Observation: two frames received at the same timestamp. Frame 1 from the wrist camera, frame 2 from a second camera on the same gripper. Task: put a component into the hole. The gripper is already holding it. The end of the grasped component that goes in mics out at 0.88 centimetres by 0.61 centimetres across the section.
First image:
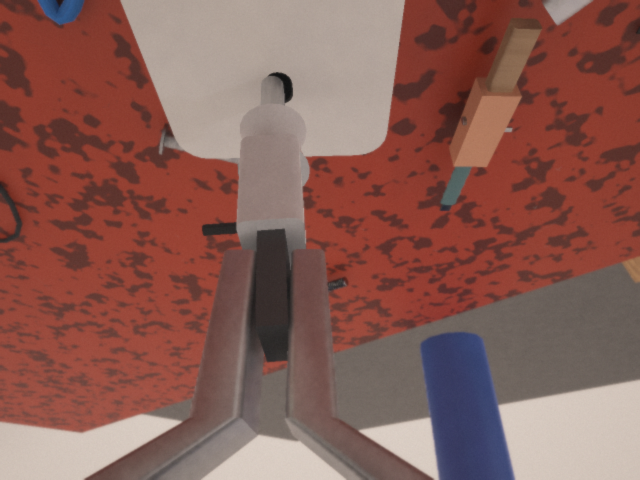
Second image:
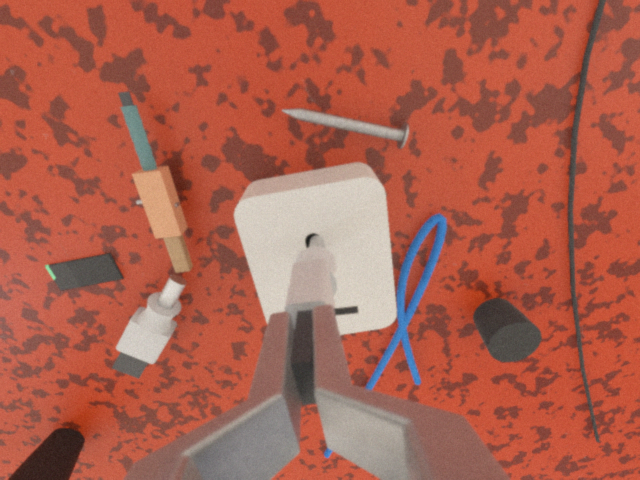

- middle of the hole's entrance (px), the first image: x=279, y=88
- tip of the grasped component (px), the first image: x=272, y=89
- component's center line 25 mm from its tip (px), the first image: x=273, y=152
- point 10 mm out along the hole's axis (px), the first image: x=277, y=112
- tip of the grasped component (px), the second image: x=317, y=243
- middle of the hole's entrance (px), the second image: x=313, y=243
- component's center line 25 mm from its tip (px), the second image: x=315, y=275
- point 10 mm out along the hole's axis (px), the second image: x=314, y=254
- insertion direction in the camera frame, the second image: [-0.03, -0.44, 0.90]
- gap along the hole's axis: 0.4 mm
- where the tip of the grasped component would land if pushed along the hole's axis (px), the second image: x=317, y=243
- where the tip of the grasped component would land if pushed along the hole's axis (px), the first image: x=272, y=88

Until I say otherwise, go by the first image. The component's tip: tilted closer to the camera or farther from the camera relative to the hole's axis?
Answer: farther

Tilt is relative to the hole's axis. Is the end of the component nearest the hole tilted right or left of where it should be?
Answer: left

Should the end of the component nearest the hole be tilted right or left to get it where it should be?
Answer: right

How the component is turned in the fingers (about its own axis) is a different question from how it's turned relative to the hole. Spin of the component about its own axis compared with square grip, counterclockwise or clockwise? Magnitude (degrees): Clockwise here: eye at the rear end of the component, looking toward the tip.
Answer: 0°

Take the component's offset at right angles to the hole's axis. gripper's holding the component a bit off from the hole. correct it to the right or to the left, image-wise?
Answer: to the right

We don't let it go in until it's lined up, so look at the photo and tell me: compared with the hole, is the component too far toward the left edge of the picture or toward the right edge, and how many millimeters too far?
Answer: Toward the left edge, 1.7 mm
